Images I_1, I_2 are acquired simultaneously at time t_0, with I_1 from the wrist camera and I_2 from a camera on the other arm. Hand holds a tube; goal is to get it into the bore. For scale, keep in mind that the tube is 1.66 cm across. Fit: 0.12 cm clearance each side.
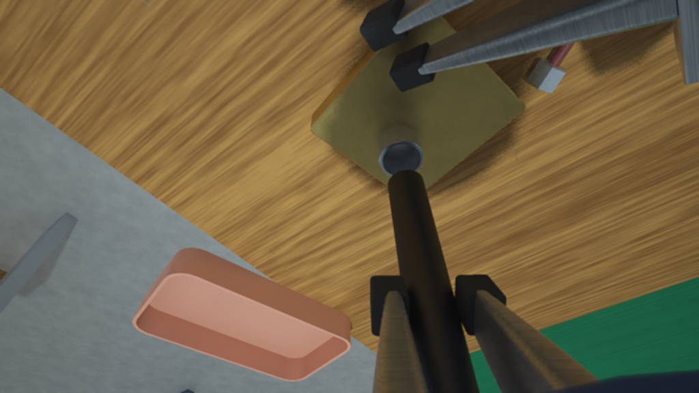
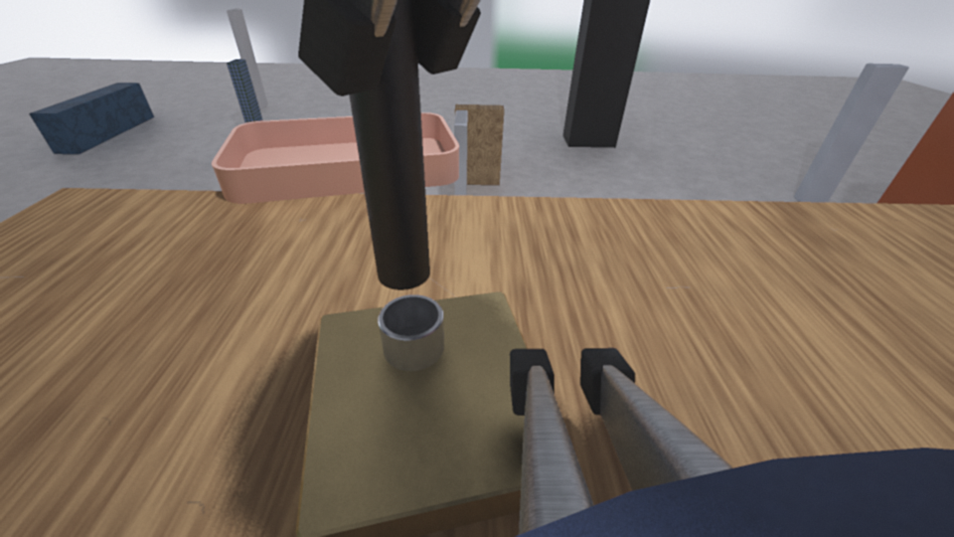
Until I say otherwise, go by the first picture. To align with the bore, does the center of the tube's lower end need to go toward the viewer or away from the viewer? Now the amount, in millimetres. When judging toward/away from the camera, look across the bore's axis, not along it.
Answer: 1.1 mm toward
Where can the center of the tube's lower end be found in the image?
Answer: (405, 184)
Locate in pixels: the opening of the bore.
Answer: (401, 160)
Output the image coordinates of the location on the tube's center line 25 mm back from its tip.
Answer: (413, 221)
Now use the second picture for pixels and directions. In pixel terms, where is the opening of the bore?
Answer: (410, 315)
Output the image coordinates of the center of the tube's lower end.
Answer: (404, 273)
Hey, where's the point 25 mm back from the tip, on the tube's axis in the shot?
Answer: (396, 203)
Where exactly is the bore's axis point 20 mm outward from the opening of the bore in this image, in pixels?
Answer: (406, 269)
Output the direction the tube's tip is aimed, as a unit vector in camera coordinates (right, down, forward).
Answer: [-0.02, 0.80, 0.60]
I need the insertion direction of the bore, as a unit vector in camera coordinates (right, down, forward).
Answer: [-0.02, 0.80, 0.60]
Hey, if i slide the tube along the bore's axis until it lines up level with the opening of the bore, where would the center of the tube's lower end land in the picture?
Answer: (408, 313)
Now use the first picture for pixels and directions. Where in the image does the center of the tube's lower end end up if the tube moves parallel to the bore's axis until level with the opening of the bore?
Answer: (401, 162)
